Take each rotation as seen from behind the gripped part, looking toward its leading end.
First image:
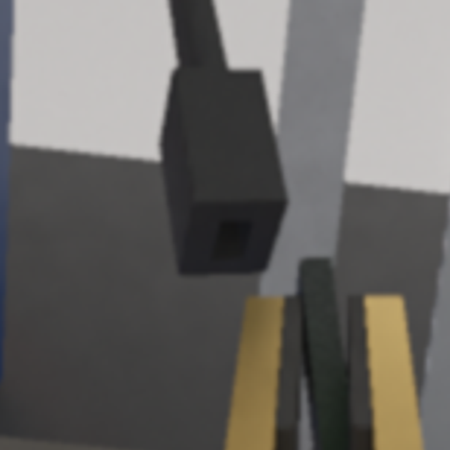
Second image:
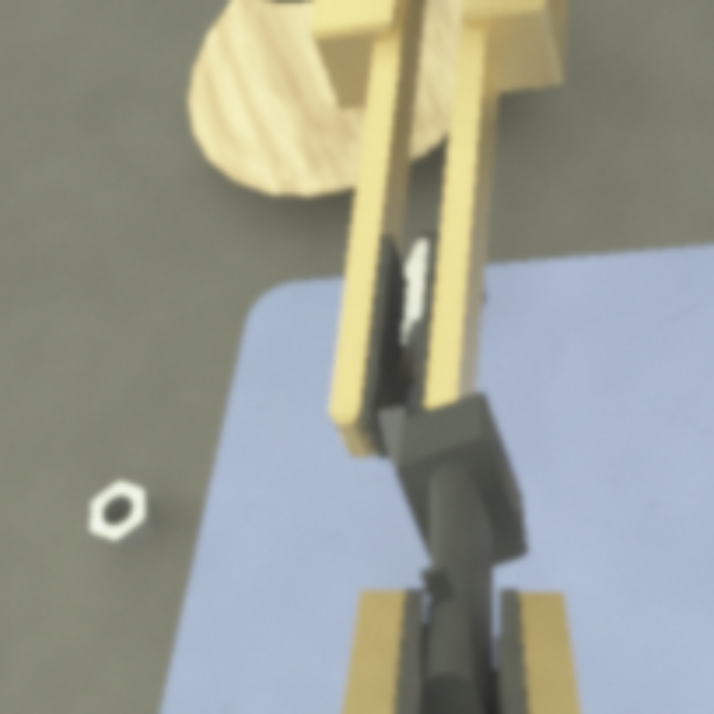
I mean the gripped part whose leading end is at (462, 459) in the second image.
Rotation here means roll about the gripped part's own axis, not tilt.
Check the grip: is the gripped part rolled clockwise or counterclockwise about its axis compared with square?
counterclockwise
